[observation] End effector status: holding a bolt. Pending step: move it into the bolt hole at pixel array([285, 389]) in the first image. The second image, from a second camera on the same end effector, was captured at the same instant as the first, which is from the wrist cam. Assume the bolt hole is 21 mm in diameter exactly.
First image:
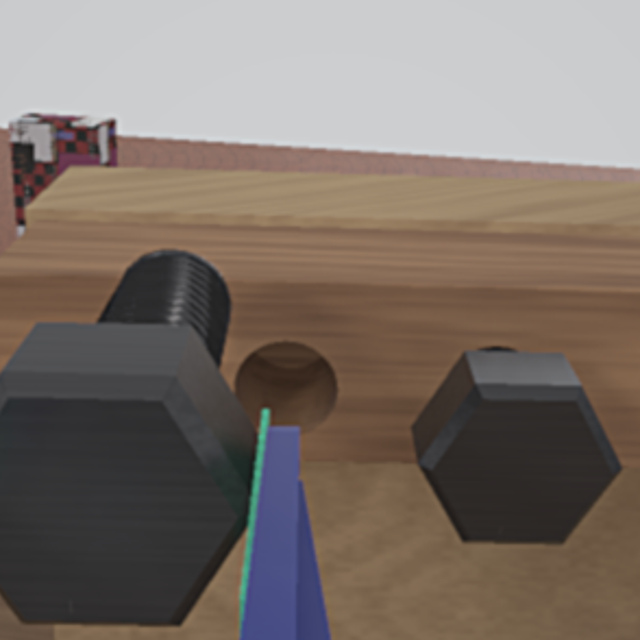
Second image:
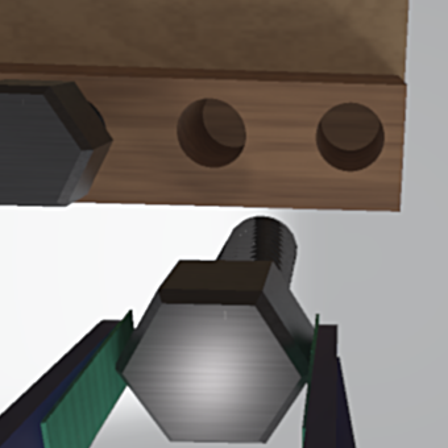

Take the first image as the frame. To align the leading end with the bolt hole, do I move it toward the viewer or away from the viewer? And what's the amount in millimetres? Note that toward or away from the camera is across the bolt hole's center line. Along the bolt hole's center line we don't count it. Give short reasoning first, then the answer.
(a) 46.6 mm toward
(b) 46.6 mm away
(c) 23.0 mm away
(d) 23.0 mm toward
The first image: leading end at (175, 303), bolt hole at (285, 389)
The second image: leading end at (262, 248), bolt hole at (211, 133)
Let g be the gap along the axis, d the offset away from the first image's camera, and s the offset to the right in the first image
s ≈ -23.0 mm
In the first image it looks -13.1 mm out along the axis: 0.4 g + 0.91 d + 0.12 s = -13.1
In the second image it looks 8.7 mm out along the axis: 0.26 g - 0.72 d + 0.64 s = 8.7
Solving: g = 26.4 mm, d = -23.0 mm
So: c
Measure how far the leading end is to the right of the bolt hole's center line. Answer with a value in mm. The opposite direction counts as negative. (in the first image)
-23.0
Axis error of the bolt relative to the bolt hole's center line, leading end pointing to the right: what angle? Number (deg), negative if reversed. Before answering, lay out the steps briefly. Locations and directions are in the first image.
Leading end at (175, 303)
50 mm back along its center line: (122, 435)
If it were straight, that would be at (122, 435)
The difference has a component of 0.0 px to the right
At about 8.16 px/mm, that's 0.0 / 8.16 = 0.0 mm
Its tail end leans asin(0.0 / 50) = 0° that way
So: 0
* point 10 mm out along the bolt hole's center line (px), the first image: (284, 410)
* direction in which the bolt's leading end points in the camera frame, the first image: [-0.01, -0.34, 0.94]
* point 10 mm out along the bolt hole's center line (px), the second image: (204, 139)
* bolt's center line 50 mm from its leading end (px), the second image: (230, 327)
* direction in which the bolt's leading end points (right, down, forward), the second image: [-0.01, -0.34, 0.94]
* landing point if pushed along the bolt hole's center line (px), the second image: (273, 221)
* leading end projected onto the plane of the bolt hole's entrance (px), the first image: (192, 258)
